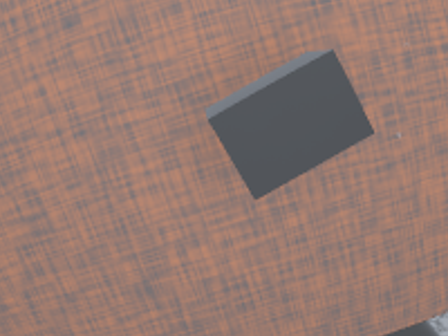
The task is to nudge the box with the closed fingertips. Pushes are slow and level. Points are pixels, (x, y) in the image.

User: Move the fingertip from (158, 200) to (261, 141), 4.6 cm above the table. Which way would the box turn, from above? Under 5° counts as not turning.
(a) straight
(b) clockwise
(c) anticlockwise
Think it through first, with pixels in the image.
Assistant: In the image, it goes mostly right.
The center of mass is at (284, 119). Projected to the push's height, it's at (292, 124).
The push's line passes through the center of mass.
Pushing right, through the center of mass, slides it with almost no turn.
Answer: a
